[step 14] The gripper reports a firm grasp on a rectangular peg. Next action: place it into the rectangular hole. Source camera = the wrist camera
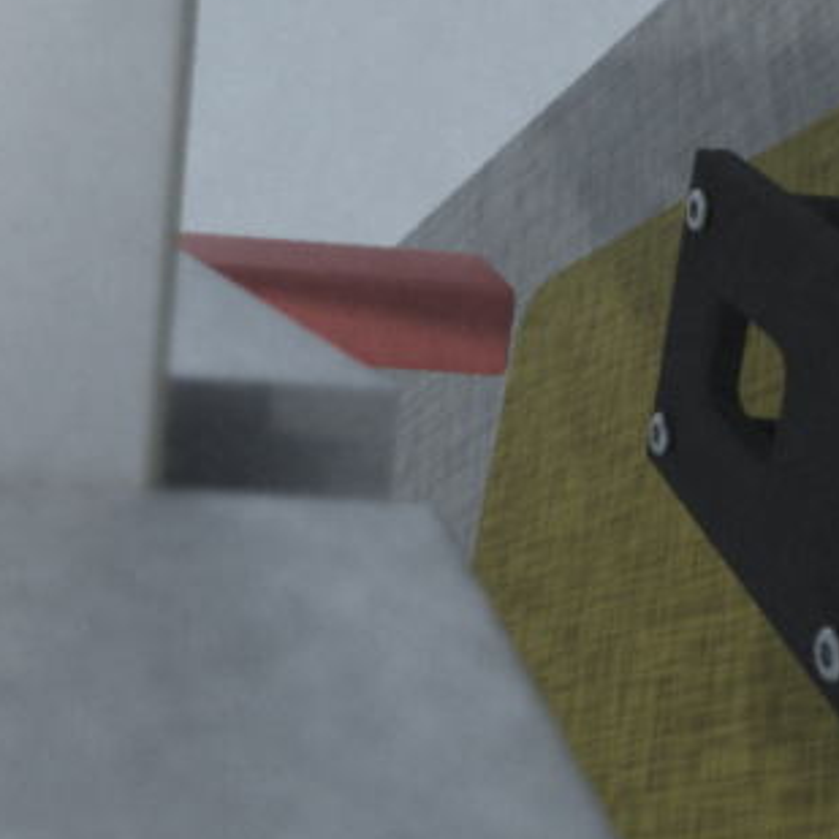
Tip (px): x=493, y=313
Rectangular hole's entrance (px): x=739, y=381
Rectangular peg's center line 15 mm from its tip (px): x=358, y=303
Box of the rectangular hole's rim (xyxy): [698, 294, 785, 475]
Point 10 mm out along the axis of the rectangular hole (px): x=643, y=375
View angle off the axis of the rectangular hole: 66°
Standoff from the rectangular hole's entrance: 0.0220 m
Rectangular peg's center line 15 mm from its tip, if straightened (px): x=358, y=305
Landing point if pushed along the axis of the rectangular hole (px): x=690, y=325
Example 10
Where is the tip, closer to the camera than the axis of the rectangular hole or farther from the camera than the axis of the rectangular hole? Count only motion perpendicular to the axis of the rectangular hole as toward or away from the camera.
Farther
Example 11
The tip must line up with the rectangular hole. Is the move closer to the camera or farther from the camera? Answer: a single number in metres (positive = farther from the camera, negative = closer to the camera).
-0.0122
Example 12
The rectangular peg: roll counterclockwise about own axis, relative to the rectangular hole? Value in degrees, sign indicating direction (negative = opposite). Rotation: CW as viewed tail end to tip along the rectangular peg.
5
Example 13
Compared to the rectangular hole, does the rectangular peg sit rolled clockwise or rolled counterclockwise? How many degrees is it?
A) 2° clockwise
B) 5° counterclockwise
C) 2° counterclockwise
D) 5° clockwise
B
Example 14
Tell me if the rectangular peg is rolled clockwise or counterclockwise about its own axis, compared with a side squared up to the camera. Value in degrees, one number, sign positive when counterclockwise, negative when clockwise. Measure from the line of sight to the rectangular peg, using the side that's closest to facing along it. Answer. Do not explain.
-17
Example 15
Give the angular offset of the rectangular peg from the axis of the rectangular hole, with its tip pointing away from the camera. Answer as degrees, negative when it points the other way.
0
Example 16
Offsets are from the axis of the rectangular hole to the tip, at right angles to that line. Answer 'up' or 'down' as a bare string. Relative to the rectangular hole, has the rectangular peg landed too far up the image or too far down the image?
up
